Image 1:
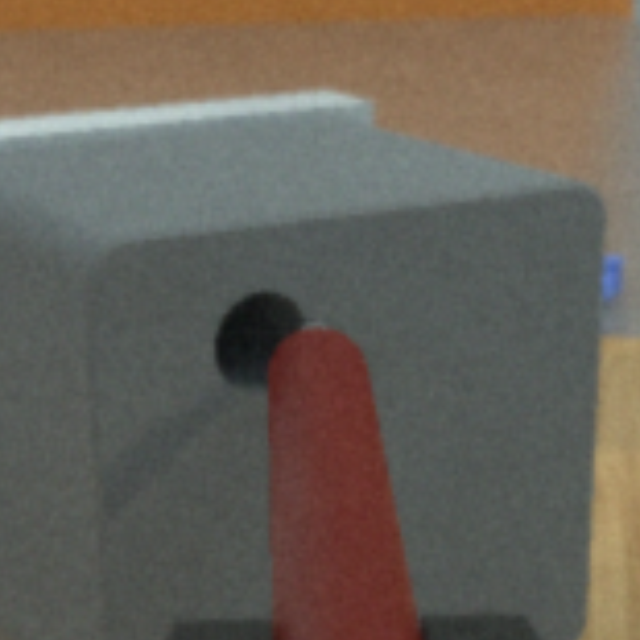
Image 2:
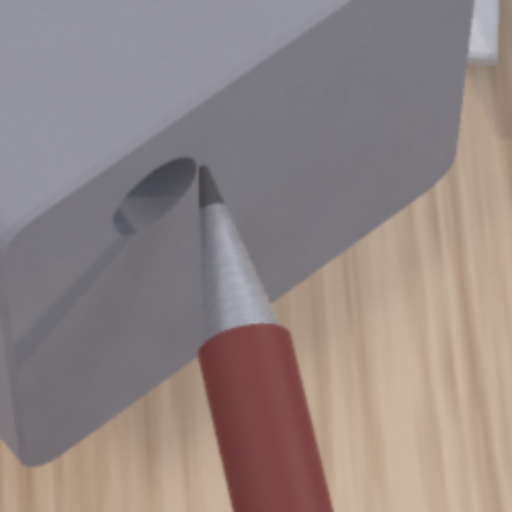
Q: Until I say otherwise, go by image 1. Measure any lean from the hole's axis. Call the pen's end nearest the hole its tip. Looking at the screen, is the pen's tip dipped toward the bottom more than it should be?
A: No
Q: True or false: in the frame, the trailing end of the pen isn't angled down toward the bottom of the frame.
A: False
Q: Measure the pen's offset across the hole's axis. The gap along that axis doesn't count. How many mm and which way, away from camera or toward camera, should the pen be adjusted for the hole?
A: 4 mm toward the camera.
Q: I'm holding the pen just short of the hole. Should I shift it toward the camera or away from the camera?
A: I should shift it toward the camera.
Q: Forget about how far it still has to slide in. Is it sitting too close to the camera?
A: No
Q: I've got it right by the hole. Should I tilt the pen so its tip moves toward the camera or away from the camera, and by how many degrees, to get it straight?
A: Tip toward the camera, 24°
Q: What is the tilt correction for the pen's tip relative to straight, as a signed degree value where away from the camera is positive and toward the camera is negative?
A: -24°
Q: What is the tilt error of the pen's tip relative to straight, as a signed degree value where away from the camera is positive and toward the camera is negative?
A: +24°
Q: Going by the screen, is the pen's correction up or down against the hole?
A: The correction is down on the screen.
